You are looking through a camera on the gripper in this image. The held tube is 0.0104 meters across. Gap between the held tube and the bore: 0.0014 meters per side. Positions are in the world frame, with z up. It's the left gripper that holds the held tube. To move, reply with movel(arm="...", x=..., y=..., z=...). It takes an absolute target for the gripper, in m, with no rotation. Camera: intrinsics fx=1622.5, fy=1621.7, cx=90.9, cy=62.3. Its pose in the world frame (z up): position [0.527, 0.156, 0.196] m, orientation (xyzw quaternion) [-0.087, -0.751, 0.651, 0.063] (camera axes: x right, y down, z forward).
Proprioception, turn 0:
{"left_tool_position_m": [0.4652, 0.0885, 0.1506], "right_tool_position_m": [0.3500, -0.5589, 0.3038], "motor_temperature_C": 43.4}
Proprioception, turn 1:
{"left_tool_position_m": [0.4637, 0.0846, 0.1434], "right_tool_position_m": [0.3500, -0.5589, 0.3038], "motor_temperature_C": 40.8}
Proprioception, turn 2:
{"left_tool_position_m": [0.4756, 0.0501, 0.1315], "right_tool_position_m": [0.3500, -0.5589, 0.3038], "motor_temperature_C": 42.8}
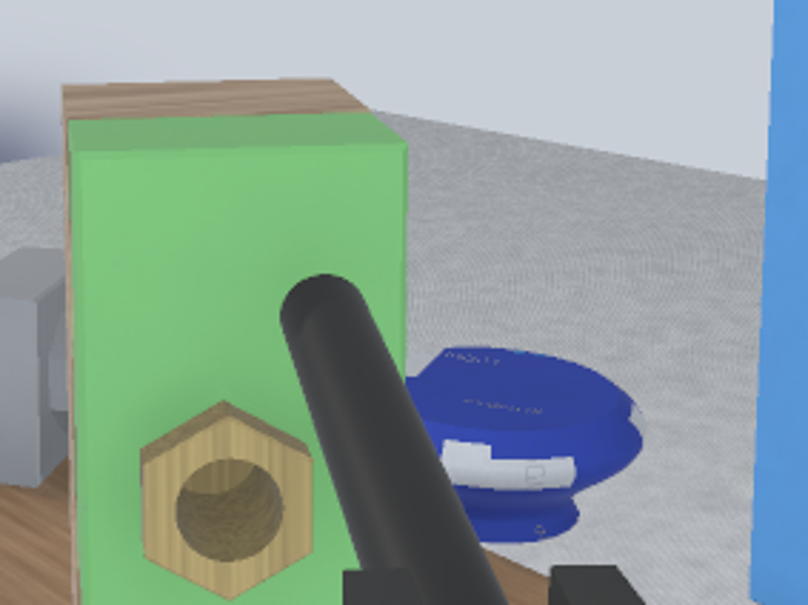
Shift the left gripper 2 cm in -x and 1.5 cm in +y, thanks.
movel(arm="left", x=0.4556, y=0.0651, z=0.1315)
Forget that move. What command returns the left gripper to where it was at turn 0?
movel(arm="left", x=0.4652, y=0.0885, z=0.1506)
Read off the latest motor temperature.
42.8 C
